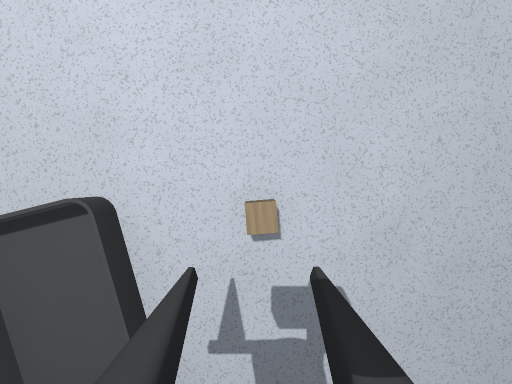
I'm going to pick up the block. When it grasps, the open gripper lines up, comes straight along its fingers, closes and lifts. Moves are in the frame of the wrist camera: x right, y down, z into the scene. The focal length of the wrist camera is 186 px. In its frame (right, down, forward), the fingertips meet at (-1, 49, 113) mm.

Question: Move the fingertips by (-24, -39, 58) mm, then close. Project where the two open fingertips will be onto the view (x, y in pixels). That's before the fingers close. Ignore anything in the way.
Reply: (190, 202) and (266, 202)

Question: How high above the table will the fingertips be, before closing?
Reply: 9 mm

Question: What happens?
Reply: A finger hits the block on the way in.

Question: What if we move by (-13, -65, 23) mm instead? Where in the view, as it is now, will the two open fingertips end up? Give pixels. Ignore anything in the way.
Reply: (188, 169) and (284, 169)

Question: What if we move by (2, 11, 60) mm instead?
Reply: (218, 256) and (293, 256)

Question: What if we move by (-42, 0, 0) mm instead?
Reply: (127, 272) and (243, 271)

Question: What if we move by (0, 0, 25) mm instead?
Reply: (207, 257) and (301, 257)

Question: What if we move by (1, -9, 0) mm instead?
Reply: (197, 257) and (312, 257)

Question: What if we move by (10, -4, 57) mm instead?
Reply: (227, 241) and (303, 241)

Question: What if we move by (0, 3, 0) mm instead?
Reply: (196, 278) and (311, 277)

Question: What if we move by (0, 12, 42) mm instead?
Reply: (212, 264) and (296, 264)
